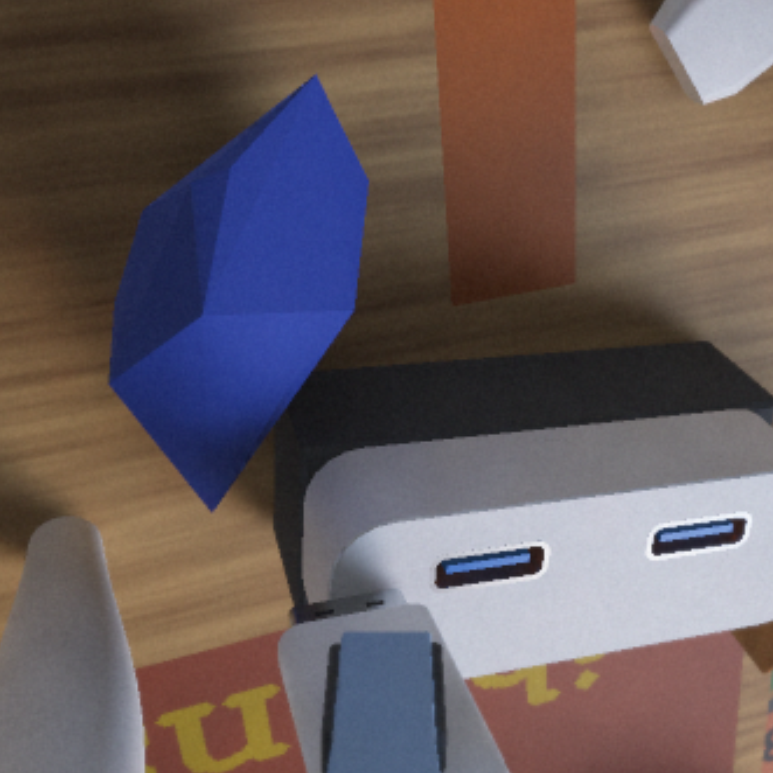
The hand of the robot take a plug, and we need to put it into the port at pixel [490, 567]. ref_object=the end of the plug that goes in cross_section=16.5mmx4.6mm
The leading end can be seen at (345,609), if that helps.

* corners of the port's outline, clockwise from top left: (436,560), (545,544), (541,573), (433,589)
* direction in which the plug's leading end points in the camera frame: [-0.34, -0.33, 0.88]
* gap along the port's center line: 0.4 mm
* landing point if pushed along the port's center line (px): (345,608)
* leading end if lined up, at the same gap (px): (491,568)
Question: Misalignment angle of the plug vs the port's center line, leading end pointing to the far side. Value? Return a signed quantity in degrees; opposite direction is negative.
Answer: 3.5
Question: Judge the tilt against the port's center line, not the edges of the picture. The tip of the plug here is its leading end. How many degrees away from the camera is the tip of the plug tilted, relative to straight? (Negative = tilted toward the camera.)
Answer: 3.5°
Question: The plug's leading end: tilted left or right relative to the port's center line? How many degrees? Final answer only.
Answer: 1.9 deg left
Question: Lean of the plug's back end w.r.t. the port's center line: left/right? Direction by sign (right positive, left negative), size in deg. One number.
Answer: 1.9
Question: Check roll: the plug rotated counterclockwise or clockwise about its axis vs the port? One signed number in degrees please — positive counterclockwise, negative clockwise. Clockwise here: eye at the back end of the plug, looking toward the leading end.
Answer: 1.5
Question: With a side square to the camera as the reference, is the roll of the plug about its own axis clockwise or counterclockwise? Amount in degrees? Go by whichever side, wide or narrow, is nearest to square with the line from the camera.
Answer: 16.4 deg clockwise
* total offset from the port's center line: 22.1 mm
